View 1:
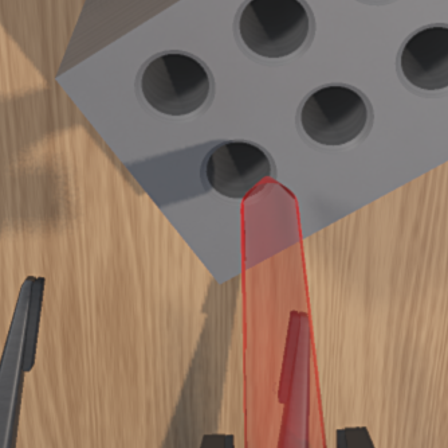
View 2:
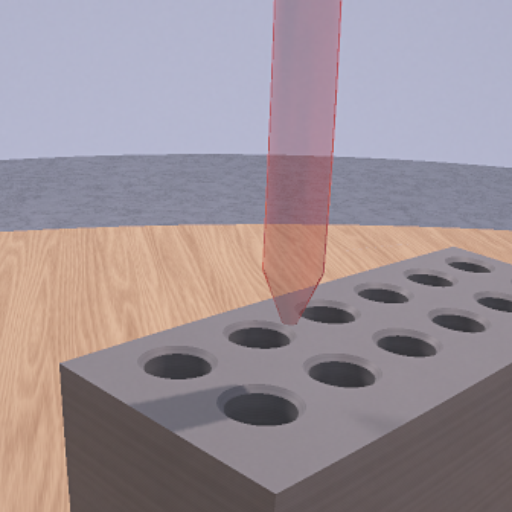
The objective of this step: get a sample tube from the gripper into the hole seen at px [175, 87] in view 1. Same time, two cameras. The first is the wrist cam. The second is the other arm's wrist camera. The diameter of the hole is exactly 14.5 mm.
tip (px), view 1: x=267, y=182
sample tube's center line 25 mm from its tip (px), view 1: x=272, y=248
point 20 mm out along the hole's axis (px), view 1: x=170, y=129
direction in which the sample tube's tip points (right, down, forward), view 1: [-0.04, -0.47, 0.88]
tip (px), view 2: x=289, y=322
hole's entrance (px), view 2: x=177, y=361
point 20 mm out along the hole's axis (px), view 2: x=178, y=272
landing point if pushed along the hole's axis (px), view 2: x=284, y=388
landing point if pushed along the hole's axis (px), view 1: x=265, y=150

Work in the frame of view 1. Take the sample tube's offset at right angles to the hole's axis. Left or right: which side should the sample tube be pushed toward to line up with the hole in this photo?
left

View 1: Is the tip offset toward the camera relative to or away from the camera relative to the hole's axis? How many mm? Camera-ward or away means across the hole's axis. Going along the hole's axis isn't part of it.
away, 14.6 mm

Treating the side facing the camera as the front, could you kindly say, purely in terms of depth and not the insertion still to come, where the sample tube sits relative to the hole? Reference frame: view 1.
Behind it
